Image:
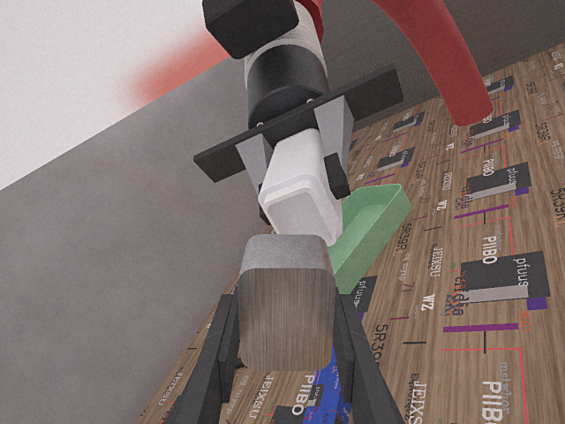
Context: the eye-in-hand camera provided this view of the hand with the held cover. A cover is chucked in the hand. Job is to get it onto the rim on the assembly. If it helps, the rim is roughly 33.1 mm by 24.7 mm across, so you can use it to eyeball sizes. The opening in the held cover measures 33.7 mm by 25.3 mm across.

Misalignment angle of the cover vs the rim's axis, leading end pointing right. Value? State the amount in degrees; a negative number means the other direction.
-4.4
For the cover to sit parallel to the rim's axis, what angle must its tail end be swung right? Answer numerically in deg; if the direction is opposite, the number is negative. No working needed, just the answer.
-4.4
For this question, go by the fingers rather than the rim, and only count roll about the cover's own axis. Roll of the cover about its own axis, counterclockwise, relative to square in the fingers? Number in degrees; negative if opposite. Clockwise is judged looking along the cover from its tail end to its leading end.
-0.3
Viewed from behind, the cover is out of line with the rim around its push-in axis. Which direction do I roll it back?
Counterclockwise
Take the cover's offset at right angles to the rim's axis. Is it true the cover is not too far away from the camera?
Yes
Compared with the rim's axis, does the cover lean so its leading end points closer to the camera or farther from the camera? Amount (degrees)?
farther, 10.3°
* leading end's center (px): (286, 280)
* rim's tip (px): (300, 224)
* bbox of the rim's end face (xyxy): [259, 185, 338, 259]
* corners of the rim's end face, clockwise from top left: (259, 204), (309, 185), (338, 243), (291, 259)
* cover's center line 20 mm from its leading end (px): (286, 314)
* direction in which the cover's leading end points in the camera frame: [0.00, -0.34, 0.94]
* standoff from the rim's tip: 42.1 mm
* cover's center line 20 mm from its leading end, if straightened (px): (280, 322)
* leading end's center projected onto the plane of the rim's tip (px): (295, 220)
